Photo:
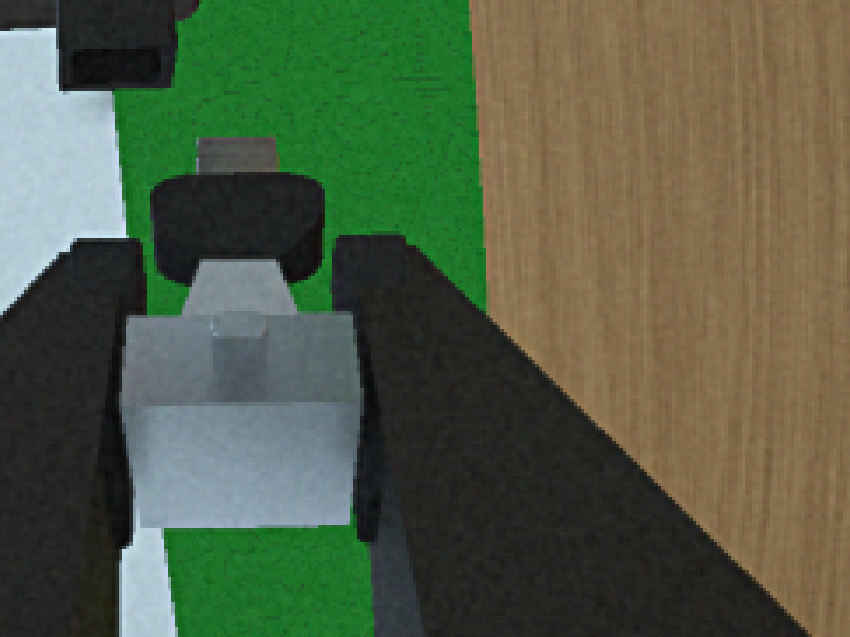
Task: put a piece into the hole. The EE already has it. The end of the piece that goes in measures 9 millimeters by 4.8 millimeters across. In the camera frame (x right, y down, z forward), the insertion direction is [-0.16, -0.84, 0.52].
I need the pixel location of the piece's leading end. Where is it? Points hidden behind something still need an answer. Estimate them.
(237, 151)

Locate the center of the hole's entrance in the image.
(117, 66)

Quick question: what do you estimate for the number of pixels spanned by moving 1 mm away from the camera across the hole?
5.6

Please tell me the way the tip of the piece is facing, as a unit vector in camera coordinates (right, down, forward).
[-0.05, -0.64, 0.77]

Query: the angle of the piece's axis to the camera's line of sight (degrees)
38°

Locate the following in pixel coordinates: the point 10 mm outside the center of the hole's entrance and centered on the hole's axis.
(124, 140)

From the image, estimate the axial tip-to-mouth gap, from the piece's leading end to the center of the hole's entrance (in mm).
6.5 mm

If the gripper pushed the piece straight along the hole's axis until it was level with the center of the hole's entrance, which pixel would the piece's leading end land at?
(229, 106)

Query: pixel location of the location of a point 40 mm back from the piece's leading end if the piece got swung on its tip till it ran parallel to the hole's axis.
(294, 488)

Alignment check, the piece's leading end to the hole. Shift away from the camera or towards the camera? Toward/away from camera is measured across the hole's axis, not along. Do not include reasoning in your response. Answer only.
Towards

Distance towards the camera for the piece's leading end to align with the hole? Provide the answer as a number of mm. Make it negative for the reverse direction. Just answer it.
10.5

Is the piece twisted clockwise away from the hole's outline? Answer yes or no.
No

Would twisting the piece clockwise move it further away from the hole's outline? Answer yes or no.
No

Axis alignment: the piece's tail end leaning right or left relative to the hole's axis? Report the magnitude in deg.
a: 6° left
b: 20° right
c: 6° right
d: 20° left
a

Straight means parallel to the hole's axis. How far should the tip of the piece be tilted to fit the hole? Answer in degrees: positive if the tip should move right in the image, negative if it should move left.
-6°

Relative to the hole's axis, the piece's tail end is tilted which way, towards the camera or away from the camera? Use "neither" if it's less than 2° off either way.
Towards

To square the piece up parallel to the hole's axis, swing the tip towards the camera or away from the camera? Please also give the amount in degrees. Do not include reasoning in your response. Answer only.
Towards, 19°

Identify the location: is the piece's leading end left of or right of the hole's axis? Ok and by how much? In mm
Right, 12.1 mm

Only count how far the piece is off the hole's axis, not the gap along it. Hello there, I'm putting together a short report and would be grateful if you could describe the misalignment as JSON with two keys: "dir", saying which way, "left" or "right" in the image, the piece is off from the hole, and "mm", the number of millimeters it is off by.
{"dir": "right", "mm": 12.1}

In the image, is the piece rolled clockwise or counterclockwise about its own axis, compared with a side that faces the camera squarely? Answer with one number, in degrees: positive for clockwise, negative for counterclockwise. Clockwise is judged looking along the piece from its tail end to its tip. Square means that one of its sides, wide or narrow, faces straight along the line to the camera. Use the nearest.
0
